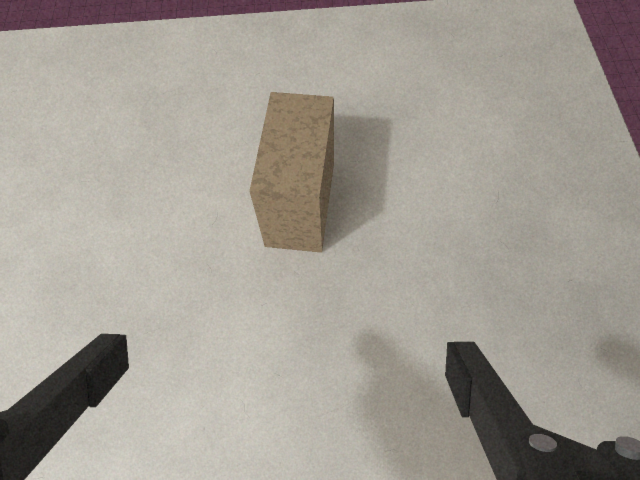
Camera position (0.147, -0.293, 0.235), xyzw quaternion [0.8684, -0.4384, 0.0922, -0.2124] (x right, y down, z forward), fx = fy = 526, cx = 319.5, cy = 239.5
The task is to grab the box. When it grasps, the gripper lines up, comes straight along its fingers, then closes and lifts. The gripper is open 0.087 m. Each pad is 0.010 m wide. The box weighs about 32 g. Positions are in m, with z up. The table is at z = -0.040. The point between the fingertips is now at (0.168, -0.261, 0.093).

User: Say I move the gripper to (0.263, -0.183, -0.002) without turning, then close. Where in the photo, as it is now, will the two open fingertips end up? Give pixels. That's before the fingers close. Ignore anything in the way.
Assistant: (216, 173) and (377, 175)

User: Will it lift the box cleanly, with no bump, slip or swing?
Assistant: Yes
